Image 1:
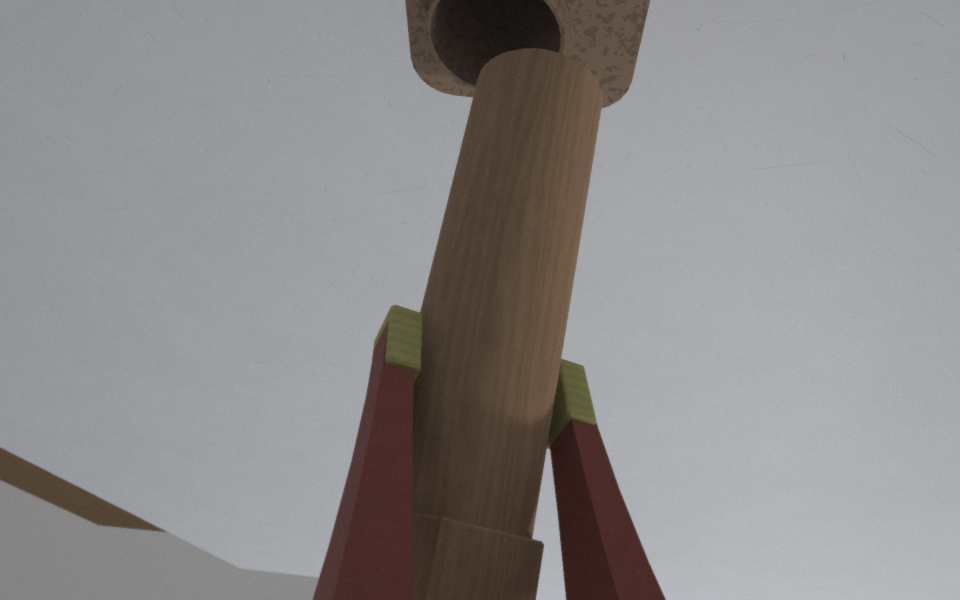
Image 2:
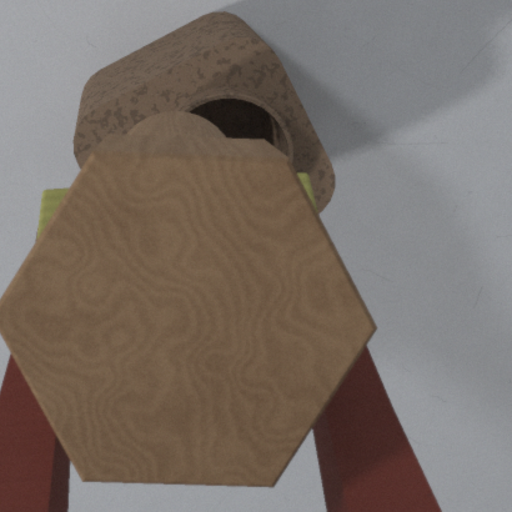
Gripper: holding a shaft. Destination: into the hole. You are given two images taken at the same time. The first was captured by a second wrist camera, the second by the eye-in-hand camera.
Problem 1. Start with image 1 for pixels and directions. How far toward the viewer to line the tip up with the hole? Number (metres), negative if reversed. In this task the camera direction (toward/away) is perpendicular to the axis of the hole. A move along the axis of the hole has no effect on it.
0.0045

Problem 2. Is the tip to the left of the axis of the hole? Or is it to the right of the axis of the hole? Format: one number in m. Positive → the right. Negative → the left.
0.0134

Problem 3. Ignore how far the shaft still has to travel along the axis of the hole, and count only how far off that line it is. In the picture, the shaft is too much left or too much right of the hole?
Too much right

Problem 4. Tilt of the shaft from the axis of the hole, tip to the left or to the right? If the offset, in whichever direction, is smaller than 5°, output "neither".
neither

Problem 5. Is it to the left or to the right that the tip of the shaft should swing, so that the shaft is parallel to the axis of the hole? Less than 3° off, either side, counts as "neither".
neither

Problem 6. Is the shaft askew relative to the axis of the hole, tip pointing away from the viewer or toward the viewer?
Toward

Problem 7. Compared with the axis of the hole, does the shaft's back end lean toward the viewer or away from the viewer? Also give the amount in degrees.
Away, 11°
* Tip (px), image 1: (540, 87)
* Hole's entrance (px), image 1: (495, 38)
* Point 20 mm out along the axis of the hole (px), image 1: (482, 92)
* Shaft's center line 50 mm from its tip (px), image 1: (503, 269)
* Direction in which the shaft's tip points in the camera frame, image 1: [0.19, -0.91, 0.38]
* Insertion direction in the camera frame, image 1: [0.15, -0.82, 0.55]
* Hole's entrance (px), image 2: (227, 159)
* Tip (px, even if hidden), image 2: (175, 172)
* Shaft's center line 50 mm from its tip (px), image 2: (177, 204)
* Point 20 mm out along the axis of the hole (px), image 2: (237, 183)
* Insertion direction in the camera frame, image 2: [-0.07, -0.26, 0.96]
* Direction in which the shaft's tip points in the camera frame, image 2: [-0.01, -0.07, 1.00]
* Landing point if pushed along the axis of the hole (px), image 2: (172, 162)
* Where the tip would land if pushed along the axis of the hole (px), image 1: (544, 64)
